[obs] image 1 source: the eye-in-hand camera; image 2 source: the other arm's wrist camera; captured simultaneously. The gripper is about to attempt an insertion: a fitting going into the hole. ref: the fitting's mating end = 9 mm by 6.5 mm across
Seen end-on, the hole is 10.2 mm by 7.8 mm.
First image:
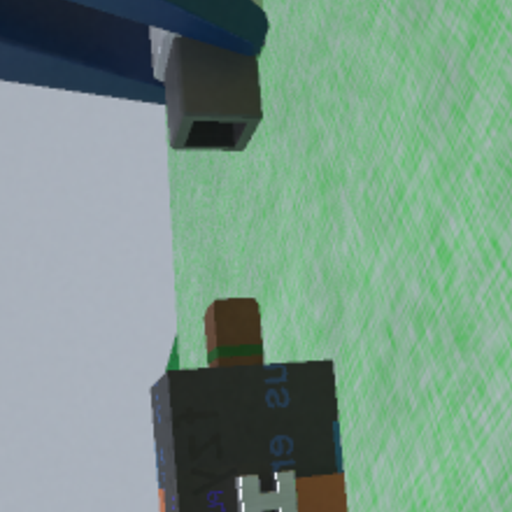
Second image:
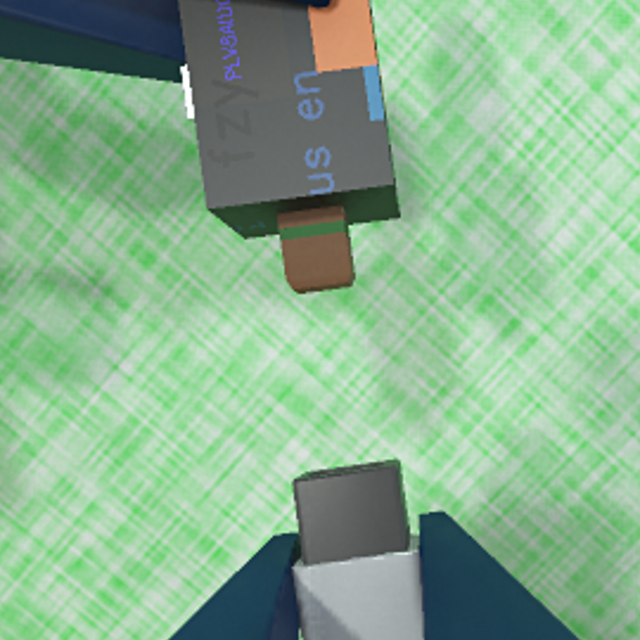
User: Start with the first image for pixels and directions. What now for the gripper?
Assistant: It's lined up and straight, so slide it straight in.

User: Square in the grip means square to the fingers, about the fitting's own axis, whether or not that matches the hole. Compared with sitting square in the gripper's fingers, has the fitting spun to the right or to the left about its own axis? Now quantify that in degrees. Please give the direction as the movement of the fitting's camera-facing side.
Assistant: Right, 17 degrees
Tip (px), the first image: (230, 303)
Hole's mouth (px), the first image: (215, 134)
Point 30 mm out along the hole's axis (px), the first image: (232, 333)
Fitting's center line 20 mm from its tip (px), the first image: (242, 439)
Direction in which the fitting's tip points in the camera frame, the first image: [-0.10, -0.99, 0.08]
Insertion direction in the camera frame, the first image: [-0.10, -0.99, 0.08]
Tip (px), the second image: (322, 288)
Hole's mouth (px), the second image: (348, 468)
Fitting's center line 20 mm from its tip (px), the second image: (303, 147)
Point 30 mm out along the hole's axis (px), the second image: (318, 256)
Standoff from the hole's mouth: 25.4 mm
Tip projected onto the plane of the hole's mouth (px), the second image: (348, 468)
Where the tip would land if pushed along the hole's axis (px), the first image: (215, 134)
